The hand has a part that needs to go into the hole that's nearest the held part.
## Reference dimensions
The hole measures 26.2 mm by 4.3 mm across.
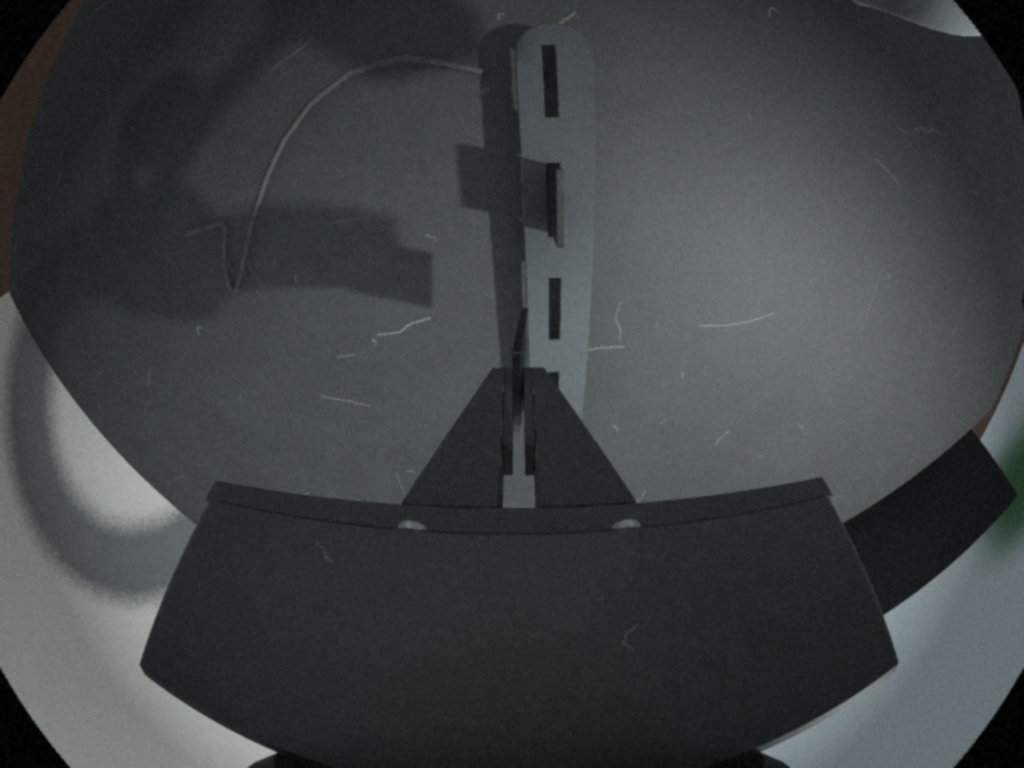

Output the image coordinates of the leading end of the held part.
x=524, y=342

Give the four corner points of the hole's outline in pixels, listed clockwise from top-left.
x=548, y=278, x=560, y=278, x=559, y=339, x=548, y=339

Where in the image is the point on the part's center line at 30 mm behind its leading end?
x=517, y=391

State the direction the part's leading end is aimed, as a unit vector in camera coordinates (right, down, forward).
[0.10, -0.52, 0.85]

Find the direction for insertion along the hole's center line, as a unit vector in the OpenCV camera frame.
[0.01, -0.60, 0.80]

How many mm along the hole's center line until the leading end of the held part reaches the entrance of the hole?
23.6 mm

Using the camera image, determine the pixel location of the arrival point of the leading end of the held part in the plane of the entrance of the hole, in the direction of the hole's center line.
x=523, y=311

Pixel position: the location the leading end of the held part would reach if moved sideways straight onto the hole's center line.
x=561, y=341

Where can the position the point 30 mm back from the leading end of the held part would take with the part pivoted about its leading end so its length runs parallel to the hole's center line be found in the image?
x=527, y=401

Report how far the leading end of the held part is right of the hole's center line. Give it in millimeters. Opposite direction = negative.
-11.8

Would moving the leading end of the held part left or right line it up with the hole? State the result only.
right

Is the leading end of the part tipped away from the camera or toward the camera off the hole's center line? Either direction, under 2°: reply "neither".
away

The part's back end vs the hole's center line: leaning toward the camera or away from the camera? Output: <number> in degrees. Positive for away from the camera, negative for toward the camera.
-6.5

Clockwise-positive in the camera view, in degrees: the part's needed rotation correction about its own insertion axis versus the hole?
-2.0°

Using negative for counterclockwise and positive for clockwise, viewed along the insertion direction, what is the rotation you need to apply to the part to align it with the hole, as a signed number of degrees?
-2.0°

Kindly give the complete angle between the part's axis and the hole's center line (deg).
7.7°

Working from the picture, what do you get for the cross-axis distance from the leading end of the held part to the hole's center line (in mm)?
11.9 mm
